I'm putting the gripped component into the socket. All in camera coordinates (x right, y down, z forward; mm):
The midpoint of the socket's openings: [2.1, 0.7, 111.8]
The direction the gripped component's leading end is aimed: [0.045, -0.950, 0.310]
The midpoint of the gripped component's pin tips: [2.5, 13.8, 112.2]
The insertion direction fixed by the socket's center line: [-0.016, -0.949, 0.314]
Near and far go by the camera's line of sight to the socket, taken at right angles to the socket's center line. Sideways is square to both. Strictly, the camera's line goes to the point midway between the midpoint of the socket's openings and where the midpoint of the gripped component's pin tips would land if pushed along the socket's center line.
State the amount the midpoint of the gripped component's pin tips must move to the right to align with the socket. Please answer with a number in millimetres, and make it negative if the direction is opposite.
0.0
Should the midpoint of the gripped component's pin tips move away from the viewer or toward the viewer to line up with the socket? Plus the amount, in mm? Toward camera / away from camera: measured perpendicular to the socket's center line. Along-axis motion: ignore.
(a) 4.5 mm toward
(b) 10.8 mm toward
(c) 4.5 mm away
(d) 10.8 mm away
a
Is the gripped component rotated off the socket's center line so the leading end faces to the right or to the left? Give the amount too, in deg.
4° right
